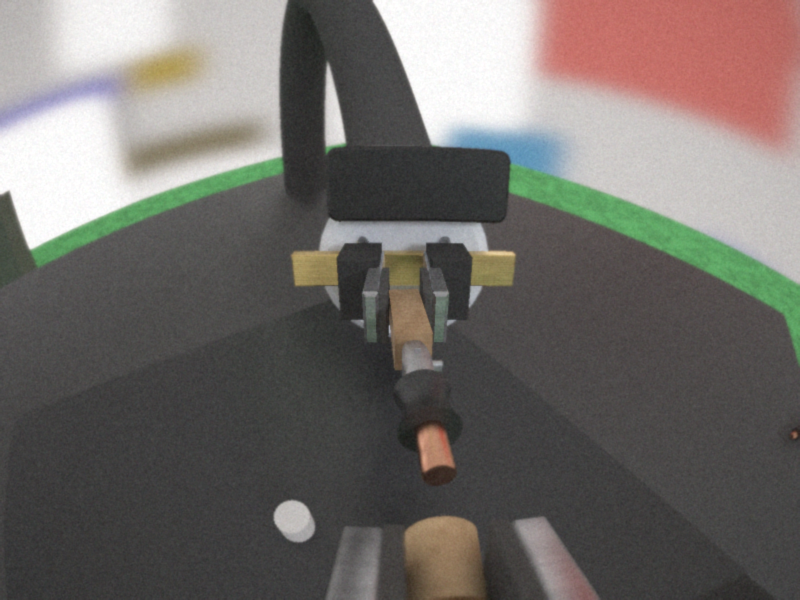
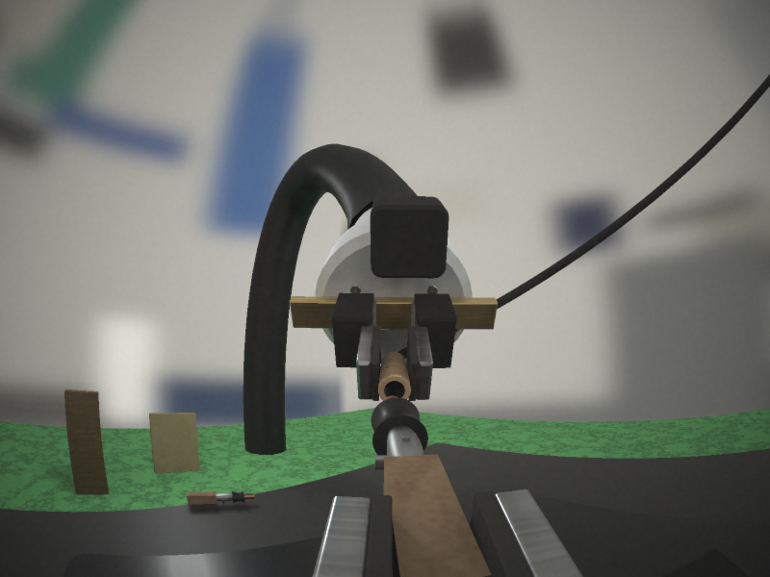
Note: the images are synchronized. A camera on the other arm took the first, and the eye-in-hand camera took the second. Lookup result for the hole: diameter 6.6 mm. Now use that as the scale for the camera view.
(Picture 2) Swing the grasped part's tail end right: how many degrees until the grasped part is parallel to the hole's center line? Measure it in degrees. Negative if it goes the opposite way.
-4
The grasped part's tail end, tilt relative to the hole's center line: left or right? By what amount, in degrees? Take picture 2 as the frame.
right, 4°
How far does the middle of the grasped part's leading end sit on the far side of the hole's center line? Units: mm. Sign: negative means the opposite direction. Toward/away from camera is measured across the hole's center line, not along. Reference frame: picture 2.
1
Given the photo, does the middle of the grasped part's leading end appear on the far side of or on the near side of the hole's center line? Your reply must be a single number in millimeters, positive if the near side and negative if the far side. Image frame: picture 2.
-1
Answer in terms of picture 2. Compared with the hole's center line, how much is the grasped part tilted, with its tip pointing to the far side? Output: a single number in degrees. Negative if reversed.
0
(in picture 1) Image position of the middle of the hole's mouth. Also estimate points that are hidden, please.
(440, 533)
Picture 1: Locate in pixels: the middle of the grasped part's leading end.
(439, 475)
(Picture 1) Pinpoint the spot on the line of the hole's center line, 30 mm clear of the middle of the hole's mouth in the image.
(428, 403)
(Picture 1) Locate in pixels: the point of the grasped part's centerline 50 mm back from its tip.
(409, 332)
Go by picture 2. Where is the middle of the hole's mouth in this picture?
(394, 390)
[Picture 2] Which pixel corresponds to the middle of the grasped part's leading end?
(392, 405)
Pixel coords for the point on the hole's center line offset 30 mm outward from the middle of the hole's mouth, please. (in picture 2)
(395, 430)
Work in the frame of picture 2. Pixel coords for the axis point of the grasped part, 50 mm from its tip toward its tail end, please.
(418, 514)
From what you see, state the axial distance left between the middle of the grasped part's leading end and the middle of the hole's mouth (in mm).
12 mm
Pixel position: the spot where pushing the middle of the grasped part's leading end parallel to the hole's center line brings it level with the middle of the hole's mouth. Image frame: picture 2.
(391, 392)
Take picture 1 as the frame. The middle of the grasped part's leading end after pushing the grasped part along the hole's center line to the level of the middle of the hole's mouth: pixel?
(445, 535)
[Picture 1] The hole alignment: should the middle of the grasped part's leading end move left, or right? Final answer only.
left
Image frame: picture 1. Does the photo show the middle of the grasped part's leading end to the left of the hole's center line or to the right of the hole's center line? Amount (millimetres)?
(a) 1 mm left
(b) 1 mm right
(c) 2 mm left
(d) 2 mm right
b
